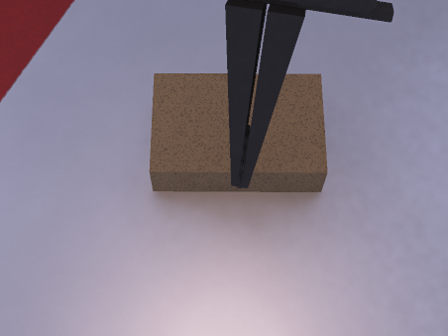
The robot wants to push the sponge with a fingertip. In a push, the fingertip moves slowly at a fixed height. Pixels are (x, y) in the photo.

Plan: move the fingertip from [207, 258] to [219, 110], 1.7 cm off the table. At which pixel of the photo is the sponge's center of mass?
[237, 132]

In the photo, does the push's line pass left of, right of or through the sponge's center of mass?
Left of it

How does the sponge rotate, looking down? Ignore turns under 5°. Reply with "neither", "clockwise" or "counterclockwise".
clockwise
